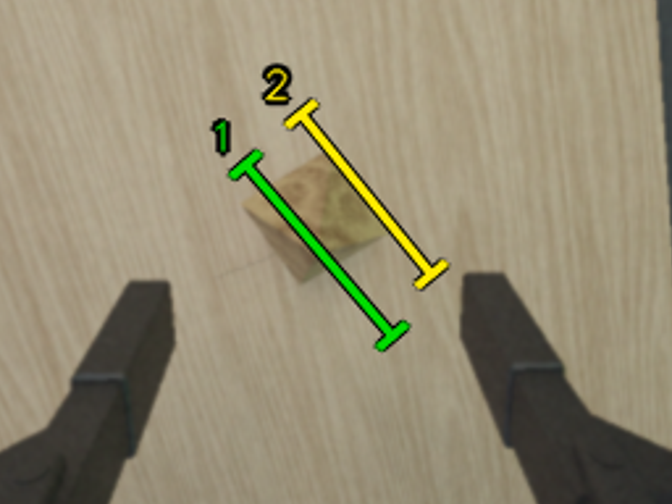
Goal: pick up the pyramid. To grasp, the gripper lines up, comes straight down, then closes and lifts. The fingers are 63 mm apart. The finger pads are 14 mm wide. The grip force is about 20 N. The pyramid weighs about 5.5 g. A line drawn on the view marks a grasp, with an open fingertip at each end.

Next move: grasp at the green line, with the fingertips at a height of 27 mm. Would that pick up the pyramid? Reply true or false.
false
